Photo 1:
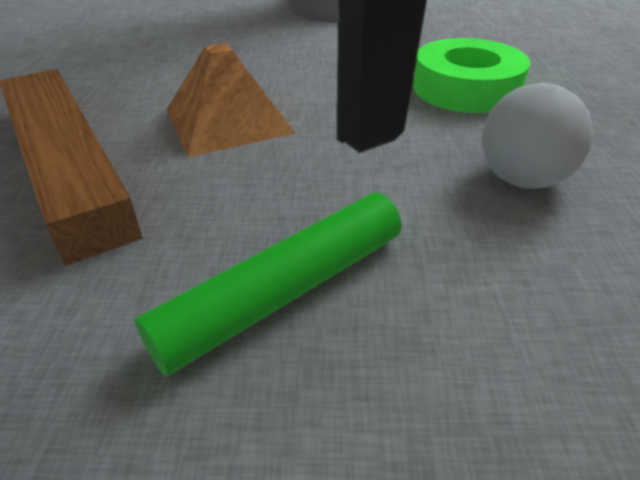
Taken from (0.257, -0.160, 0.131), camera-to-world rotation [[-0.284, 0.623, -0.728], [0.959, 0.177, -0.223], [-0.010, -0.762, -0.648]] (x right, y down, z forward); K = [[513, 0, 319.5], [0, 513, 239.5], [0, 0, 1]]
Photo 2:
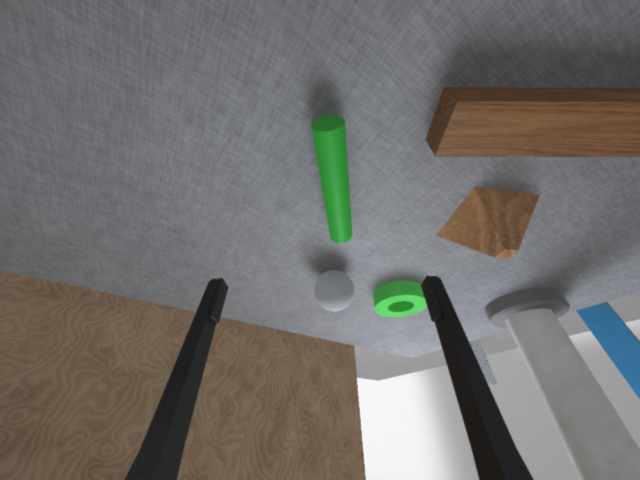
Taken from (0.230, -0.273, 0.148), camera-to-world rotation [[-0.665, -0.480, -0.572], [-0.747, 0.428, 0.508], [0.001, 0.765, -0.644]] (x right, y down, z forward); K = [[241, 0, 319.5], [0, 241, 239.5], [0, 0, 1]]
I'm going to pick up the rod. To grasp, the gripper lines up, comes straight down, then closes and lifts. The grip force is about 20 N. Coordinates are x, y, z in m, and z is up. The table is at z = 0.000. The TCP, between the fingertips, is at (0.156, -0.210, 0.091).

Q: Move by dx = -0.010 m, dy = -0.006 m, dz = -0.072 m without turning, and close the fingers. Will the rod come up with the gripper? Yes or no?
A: No
